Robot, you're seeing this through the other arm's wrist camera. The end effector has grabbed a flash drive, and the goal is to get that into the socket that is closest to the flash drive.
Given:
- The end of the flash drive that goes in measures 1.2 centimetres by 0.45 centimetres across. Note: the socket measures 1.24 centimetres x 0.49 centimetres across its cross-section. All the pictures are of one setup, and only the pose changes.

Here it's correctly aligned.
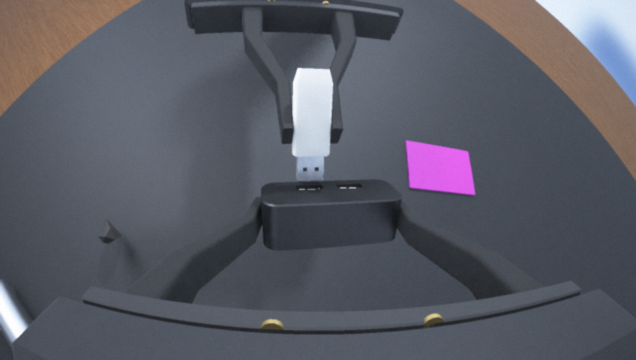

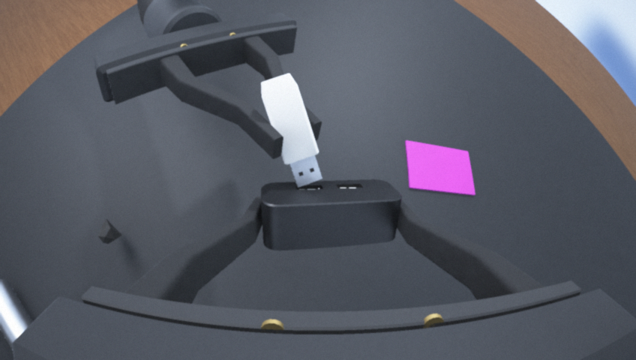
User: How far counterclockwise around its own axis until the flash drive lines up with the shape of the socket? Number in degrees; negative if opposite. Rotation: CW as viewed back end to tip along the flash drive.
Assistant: 0
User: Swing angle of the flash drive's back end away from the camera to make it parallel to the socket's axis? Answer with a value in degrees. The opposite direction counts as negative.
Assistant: -5
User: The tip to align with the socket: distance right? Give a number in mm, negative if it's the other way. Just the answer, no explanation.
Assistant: 0
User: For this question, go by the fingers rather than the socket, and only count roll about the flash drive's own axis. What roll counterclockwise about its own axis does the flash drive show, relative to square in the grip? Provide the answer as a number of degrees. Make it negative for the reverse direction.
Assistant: -28
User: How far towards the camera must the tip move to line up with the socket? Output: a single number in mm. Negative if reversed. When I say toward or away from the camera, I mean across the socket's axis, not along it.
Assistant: 0
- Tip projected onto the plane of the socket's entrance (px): [309, 187]
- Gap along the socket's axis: 3 mm

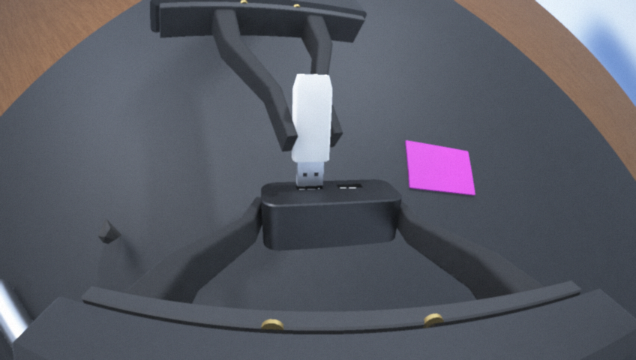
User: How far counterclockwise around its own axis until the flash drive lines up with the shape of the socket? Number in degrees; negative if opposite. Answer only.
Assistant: 0
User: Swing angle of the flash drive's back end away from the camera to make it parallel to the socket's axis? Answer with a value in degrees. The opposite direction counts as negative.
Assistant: 0
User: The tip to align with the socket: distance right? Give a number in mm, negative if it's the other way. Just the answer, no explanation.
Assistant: 0
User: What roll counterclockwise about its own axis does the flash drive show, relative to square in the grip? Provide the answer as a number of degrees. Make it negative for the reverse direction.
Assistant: -16
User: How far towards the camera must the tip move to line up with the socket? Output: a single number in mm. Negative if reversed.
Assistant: 0
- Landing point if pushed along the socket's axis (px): [309, 187]
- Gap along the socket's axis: 1 mm

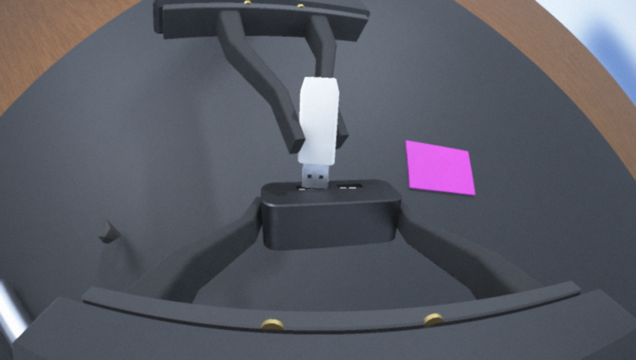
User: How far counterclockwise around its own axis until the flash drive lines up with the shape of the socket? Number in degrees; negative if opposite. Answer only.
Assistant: 15
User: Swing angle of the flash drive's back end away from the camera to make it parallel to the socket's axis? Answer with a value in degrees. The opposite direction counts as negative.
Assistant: -1
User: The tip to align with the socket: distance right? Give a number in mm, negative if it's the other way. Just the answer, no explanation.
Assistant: -3
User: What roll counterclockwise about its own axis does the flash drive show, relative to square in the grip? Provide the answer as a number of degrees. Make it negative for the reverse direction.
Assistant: -31
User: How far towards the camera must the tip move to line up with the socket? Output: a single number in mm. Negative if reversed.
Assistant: 1
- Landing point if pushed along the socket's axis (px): [315, 186]
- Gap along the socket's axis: 0 mm

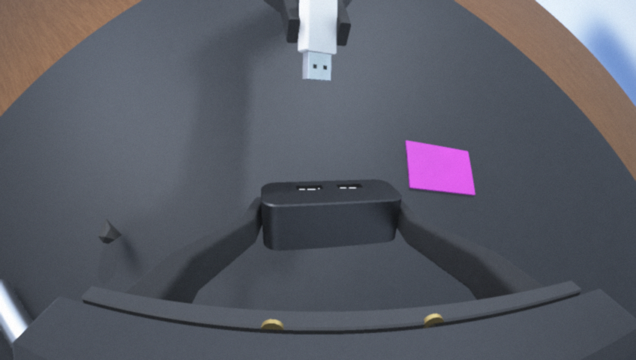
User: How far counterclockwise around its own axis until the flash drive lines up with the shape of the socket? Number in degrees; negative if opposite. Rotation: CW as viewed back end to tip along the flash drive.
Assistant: -25
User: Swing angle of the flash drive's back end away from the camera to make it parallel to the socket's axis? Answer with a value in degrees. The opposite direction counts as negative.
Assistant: -6
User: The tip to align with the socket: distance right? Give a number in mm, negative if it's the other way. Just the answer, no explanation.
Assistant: -2
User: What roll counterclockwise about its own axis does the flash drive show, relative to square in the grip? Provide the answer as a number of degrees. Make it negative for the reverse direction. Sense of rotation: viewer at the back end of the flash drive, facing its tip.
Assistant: 25
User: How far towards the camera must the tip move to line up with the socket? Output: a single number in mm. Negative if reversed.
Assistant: 0
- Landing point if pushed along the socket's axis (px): [312, 187]
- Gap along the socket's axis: 49 mm
